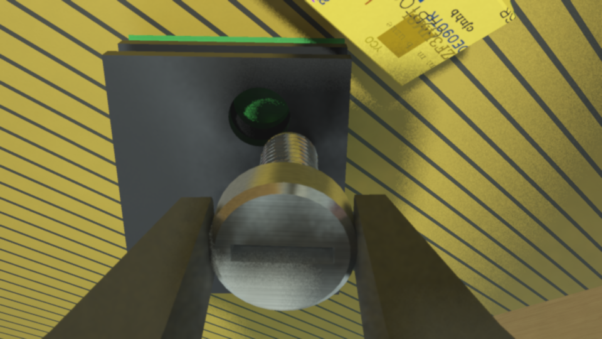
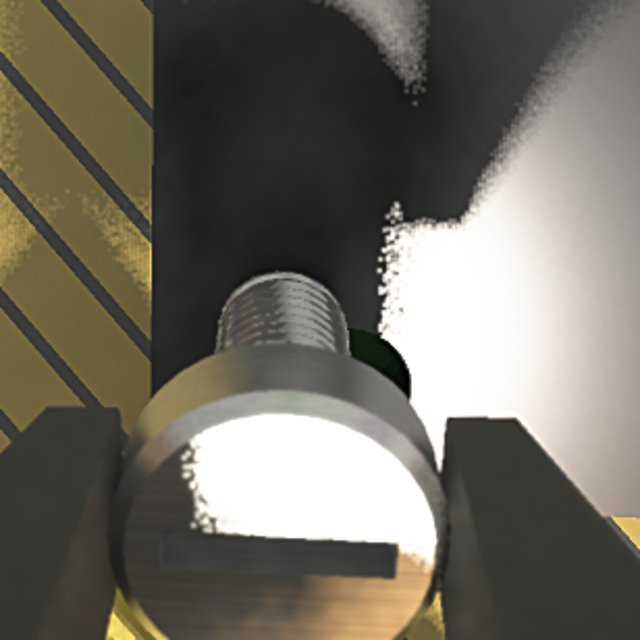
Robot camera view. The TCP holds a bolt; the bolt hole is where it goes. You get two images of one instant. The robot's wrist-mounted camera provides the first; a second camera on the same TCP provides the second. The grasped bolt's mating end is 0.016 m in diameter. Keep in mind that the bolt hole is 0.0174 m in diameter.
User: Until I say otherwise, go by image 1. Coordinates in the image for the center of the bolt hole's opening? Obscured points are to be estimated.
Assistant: (259, 117)
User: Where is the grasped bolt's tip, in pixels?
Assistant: (289, 157)
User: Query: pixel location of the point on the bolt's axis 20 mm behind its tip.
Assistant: (287, 188)
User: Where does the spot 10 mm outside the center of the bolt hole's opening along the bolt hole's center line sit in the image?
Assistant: (257, 130)
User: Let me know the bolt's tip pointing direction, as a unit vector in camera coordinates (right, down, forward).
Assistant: [0.01, -0.41, 0.91]
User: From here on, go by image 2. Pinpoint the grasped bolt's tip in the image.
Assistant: (282, 329)
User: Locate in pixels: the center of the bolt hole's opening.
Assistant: (345, 390)
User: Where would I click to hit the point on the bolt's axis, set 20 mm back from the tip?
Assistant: (281, 403)
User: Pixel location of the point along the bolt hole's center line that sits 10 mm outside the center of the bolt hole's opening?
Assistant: (347, 426)
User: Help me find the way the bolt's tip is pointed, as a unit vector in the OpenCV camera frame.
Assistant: [-0.02, -0.41, 0.91]
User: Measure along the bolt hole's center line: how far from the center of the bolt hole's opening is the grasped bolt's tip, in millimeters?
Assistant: 4.5 mm
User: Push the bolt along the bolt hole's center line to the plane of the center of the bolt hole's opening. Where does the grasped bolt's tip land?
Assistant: (283, 315)
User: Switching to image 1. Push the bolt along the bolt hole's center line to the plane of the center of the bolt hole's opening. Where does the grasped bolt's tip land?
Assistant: (289, 151)
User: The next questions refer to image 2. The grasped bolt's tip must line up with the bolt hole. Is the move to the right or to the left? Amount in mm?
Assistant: 7.8 mm right
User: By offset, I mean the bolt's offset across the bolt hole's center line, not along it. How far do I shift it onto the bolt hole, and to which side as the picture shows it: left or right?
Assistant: 7.8 mm to the right
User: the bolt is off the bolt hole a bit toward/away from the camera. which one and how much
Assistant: toward, 10.5 mm
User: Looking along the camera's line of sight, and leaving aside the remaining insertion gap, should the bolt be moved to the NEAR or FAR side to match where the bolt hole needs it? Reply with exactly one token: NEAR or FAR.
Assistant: FAR
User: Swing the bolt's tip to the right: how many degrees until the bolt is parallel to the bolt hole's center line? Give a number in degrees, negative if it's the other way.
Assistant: 1
